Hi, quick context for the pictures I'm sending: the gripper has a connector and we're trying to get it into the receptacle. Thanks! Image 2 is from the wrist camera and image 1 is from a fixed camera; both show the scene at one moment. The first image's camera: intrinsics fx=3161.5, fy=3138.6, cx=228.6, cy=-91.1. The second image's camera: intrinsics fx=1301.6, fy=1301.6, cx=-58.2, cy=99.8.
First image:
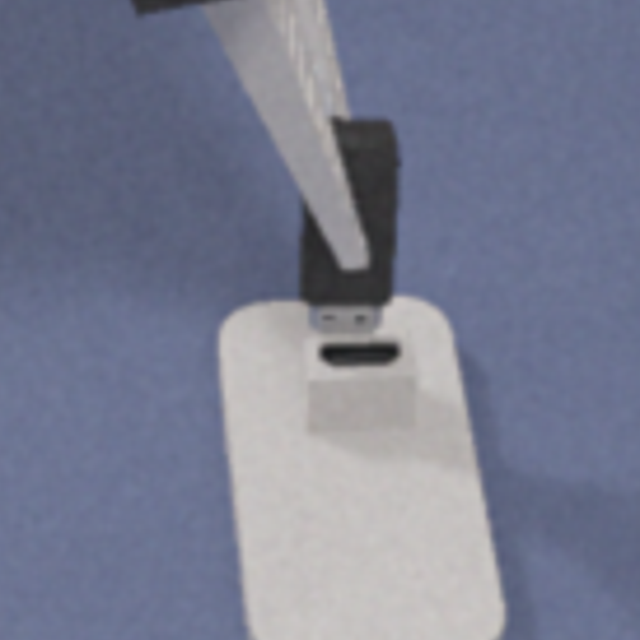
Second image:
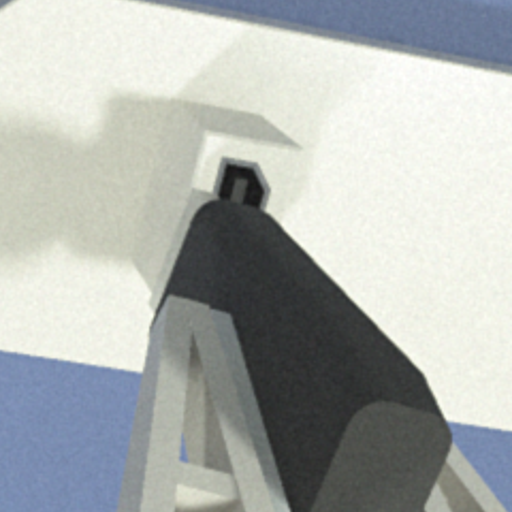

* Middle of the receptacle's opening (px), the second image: (231,228)

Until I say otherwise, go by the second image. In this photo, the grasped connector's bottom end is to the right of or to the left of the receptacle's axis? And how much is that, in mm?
5.6 mm left
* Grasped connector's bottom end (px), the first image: (344,325)

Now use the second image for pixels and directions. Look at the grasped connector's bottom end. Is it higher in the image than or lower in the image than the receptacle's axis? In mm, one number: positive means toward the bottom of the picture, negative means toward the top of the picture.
1.3

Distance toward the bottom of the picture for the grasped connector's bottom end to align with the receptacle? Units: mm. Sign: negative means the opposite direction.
-1.3
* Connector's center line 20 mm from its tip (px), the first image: (347,250)
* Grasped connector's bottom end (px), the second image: (188,250)
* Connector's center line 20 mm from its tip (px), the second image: (244,327)

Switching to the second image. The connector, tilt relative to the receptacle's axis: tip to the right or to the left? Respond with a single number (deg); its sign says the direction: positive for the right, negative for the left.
0
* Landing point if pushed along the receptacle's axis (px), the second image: (181,241)

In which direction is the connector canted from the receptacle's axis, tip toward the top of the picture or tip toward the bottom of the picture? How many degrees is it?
0°
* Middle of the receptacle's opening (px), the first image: (360,354)
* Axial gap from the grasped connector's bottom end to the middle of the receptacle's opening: 2.8 mm
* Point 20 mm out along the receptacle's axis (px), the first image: (364,280)

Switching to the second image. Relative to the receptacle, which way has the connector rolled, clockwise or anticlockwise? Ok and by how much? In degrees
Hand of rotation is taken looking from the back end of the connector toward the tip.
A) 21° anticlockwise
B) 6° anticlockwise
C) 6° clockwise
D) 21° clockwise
C
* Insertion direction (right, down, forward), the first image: [-0.01, 0.79, 0.61]
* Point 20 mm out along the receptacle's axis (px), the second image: (293,299)
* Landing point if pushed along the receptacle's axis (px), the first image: (344,336)

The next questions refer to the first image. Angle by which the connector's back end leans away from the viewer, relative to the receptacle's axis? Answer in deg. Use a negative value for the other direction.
0
